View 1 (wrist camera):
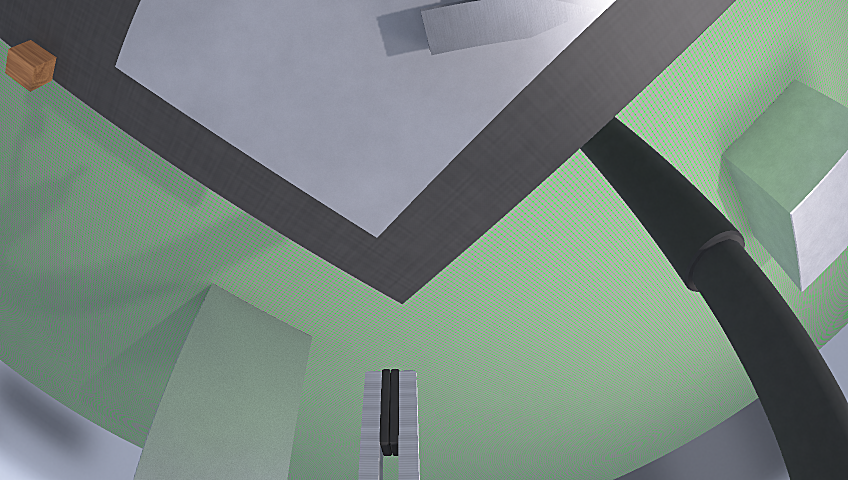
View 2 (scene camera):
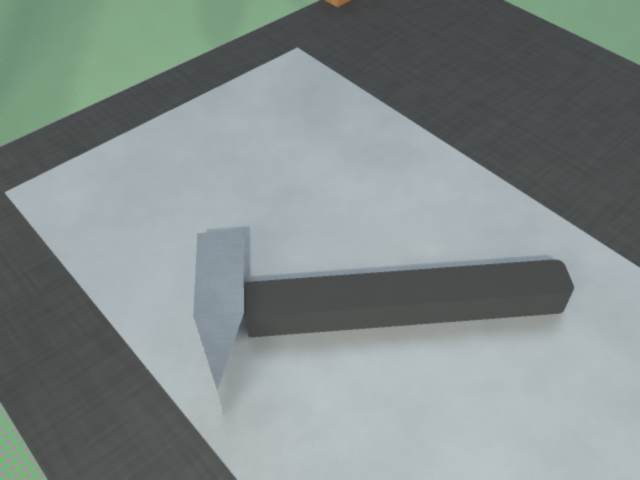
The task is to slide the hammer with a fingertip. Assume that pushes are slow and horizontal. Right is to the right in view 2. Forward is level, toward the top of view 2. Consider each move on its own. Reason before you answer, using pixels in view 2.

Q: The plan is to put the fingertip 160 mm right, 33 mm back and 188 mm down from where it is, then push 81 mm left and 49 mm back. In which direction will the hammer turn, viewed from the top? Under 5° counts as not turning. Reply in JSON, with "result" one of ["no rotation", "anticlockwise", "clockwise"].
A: Center of mass: [241, 302]
Path: [361, 251] to [225, 316]
Looking along the push, its line passes 5 mm left of the center of mass.
Pushing on the left turns it clockwise.
Answer: {"result": "clockwise"}

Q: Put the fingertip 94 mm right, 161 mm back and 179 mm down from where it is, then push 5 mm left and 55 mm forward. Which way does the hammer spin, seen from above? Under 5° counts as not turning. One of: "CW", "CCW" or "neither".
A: Center of mass: [241, 302]
Path: [240, 438] to [239, 343]
The line of the push goes through the center of mass.
That leaves almost no lever to turn it.
Answer: neither

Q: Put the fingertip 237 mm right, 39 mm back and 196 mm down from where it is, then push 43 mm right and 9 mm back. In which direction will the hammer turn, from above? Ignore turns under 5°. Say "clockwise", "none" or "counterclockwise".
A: Center of mass: [241, 302]
Path: [483, 265] to [553, 276]
Looking along the push, its line passes 62 mm left of the center of mass.
The fingertip meets that side 74° from head-on, so it slides along it, and the force ends up near the center of mass.
Answer: none

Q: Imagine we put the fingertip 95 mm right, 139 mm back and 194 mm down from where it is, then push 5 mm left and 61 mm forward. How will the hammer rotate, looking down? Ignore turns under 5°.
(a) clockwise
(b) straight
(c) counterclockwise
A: Center of mass: [241, 302]
Path: [246, 411] to [245, 316]
Looking along the push, its line passes 2 mm right of the center of mass.
That leaves almost no lever to turn it.
Answer: b

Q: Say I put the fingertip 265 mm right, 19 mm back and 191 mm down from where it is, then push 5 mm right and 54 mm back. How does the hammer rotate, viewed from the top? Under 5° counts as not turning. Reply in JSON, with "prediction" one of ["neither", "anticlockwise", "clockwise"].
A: Center of mass: [241, 302]
Path: [523, 236] to [549, 304]
Looking along the push, its line passes 182 mm left of the center of mass.
Pushing on the left turns it clockwise.
Answer: {"prediction": "clockwise"}

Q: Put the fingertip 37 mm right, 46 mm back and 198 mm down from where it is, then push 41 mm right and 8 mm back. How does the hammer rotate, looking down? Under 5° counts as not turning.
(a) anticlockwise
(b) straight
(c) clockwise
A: Center of mass: [241, 302]
Path: [166, 278] to [229, 289]
Looking along the push, its line passes 15 mm left of the center of mass.
Pushing on the left turns it clockwise.
Answer: c
